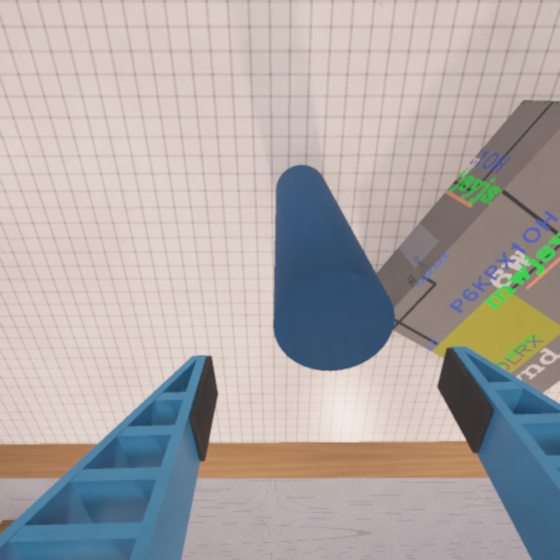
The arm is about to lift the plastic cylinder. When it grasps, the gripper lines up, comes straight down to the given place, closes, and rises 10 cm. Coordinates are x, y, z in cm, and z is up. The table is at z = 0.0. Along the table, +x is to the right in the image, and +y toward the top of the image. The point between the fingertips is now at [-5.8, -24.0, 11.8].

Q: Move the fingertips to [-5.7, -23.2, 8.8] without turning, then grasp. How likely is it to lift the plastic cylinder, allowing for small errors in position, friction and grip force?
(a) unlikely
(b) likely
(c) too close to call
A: b

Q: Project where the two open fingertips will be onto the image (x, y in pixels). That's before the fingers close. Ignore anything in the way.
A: [231, 289] and [409, 282]

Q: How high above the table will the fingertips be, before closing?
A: 8.8 cm

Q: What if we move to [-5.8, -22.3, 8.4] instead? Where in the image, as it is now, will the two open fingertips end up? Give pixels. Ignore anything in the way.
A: [227, 256] and [408, 250]

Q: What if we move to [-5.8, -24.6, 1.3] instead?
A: [248, 241] and [354, 237]
